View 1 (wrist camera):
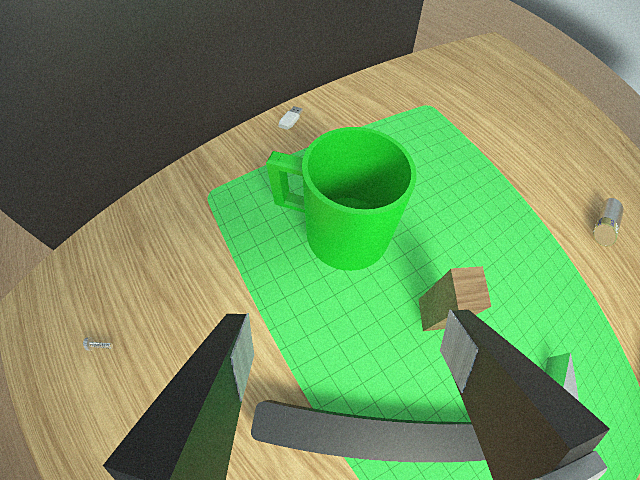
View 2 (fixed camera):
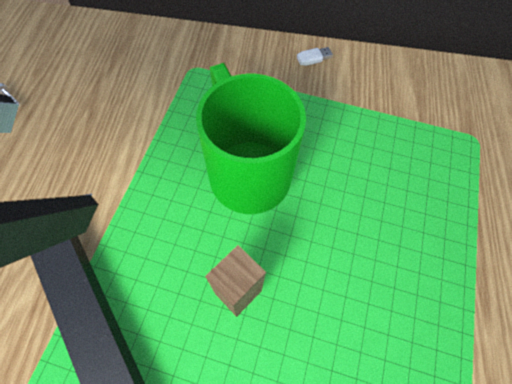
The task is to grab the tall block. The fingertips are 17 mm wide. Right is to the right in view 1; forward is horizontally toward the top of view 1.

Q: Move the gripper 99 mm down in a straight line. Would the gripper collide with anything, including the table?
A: No.
